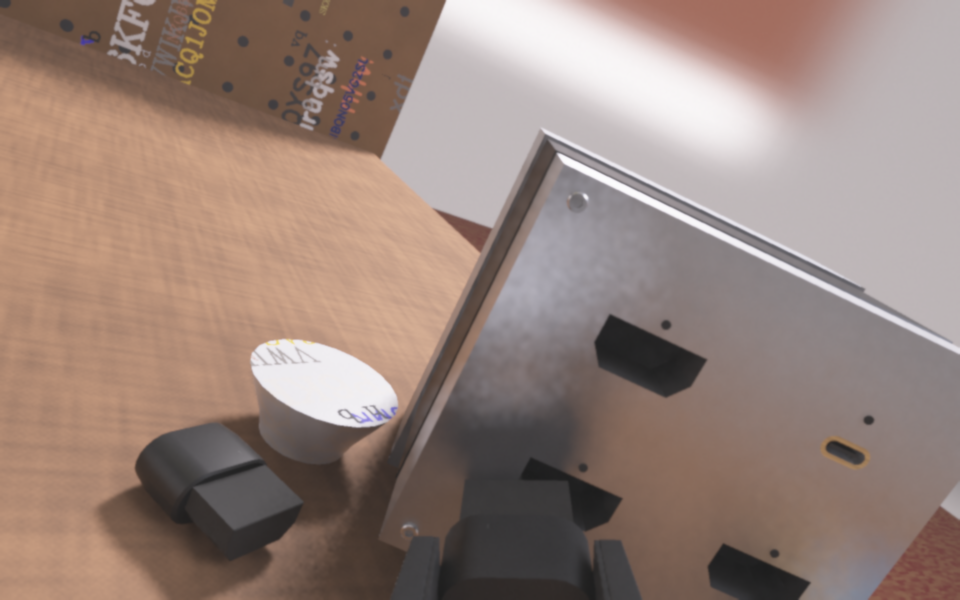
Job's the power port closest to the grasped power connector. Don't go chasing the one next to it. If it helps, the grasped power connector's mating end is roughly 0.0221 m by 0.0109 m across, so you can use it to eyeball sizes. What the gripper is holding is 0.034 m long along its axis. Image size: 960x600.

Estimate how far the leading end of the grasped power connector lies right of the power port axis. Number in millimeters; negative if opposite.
-11

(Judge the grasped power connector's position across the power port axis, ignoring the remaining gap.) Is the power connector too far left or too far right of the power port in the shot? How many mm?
Left, 11 mm

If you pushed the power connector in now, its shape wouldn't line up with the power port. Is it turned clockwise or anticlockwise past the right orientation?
It's turned anticlockwise past it.

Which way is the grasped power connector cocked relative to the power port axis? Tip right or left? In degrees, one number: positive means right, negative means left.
0

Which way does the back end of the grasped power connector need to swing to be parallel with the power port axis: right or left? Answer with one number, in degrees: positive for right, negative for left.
0

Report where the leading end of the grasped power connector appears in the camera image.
(516, 501)

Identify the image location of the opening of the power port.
(565, 498)

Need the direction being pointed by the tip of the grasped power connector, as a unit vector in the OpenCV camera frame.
[0.05, -0.28, 0.96]

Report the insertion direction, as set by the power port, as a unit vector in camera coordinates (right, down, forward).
[0.05, -0.28, 0.96]

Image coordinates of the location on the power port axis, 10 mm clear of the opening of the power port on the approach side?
(568, 525)

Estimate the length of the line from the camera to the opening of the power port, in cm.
15.8 cm

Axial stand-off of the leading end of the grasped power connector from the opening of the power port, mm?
1 mm

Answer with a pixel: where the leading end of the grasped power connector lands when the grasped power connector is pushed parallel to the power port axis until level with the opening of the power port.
(516, 498)

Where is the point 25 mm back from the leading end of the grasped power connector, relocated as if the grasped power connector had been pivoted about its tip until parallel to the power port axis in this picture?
(516, 578)

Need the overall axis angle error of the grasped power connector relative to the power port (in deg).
0°
